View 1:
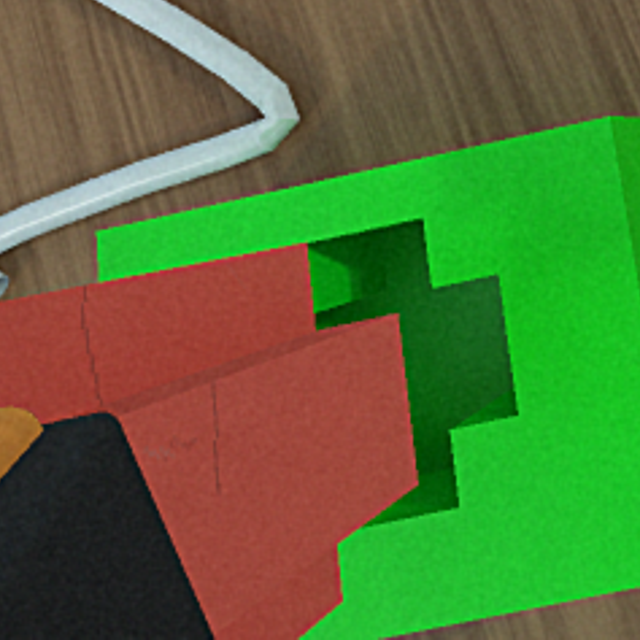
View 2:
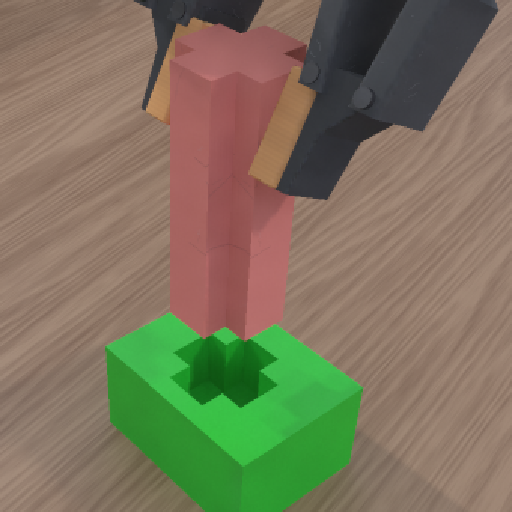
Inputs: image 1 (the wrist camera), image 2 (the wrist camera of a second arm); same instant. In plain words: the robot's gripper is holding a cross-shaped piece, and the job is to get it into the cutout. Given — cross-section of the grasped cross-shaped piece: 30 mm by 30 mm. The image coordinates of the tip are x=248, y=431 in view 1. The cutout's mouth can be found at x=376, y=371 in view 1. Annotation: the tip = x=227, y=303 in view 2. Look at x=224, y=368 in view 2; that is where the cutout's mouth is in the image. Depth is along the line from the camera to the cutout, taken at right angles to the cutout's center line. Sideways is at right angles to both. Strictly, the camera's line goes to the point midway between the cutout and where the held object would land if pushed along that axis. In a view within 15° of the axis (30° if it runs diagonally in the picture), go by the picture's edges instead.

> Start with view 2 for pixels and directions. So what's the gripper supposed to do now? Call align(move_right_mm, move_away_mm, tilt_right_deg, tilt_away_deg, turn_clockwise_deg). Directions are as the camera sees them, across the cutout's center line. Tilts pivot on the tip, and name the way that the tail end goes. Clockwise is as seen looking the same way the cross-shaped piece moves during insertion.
align(0.1, 0.0, 0, 0, 0)
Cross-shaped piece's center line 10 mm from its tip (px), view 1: x=178, y=463
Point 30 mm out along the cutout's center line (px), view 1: x=217, y=446
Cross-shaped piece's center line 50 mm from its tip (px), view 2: x=234, y=149
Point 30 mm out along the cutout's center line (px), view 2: x=228, y=290
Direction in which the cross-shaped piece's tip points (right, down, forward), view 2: [0.01, 0.76, 0.65]
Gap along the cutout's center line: 25.4 mm
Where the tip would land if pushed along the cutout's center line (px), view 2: x=224, y=368
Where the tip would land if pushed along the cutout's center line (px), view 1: x=377, y=371
